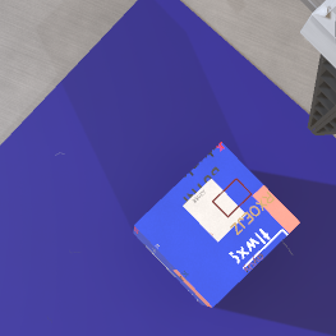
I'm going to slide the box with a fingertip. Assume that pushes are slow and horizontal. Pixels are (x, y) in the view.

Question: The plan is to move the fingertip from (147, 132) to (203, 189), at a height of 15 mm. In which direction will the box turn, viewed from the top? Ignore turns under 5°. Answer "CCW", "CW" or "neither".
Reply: CW
